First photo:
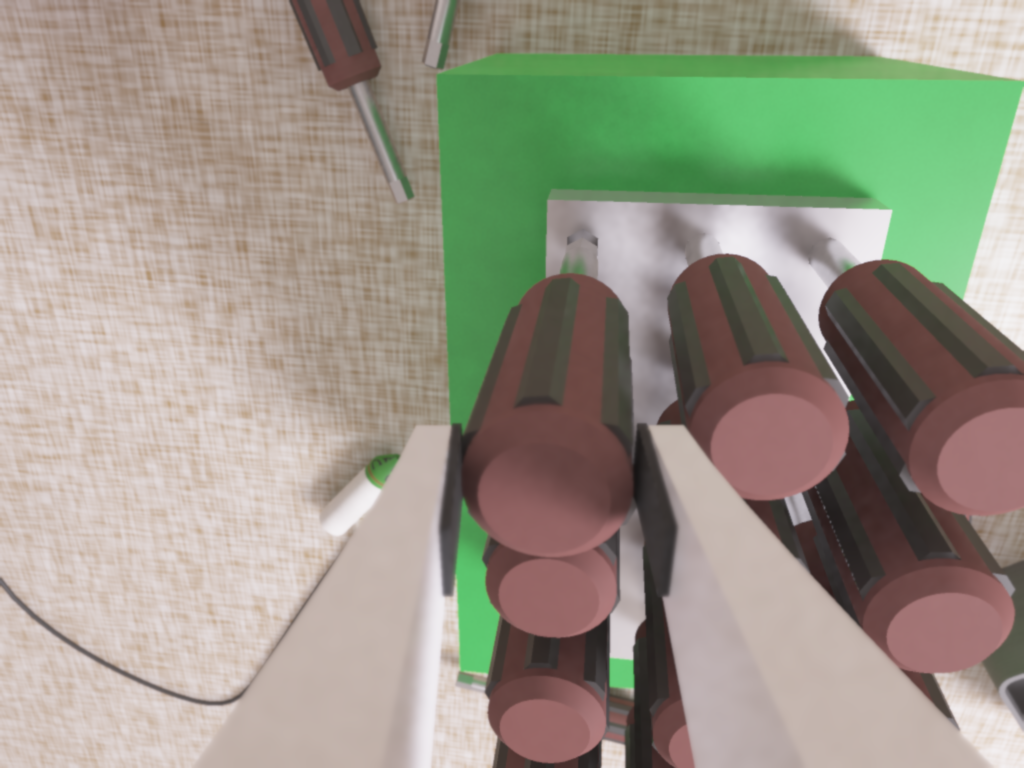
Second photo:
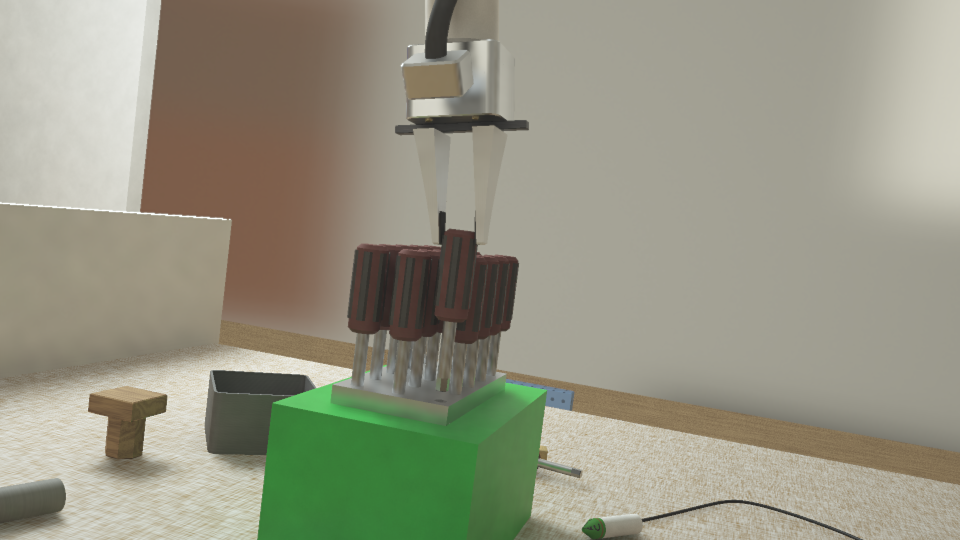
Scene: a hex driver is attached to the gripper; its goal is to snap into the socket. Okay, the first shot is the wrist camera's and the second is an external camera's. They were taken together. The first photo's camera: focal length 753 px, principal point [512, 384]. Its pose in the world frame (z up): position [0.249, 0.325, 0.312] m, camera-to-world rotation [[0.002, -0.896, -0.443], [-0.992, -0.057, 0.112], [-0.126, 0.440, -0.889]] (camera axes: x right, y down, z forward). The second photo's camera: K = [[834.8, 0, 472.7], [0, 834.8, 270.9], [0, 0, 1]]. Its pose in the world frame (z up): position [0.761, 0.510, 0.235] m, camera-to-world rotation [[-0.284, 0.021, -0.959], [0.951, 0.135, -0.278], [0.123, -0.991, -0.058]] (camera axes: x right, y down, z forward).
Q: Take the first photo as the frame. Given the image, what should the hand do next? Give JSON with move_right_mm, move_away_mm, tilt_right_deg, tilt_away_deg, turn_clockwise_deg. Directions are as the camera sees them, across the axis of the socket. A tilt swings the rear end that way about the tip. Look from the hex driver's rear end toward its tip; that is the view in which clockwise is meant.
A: {"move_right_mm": -0.2, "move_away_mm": 0.0, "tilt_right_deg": 0, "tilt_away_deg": 0, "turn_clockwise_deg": 0}
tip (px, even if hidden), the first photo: [581, 254]
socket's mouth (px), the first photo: [582, 246]
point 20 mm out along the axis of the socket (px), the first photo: [579, 267]
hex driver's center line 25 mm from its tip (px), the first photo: [577, 283]
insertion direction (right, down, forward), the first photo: [0.13, -0.44, 0.89]
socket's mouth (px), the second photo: [440, 400]
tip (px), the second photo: [441, 390]
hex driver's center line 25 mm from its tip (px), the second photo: [446, 356]
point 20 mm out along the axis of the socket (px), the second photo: [444, 373]
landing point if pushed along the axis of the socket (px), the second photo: [440, 400]
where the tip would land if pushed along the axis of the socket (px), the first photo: [582, 246]
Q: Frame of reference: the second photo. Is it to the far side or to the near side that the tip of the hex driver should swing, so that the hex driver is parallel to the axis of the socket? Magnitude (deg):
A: 0 deg
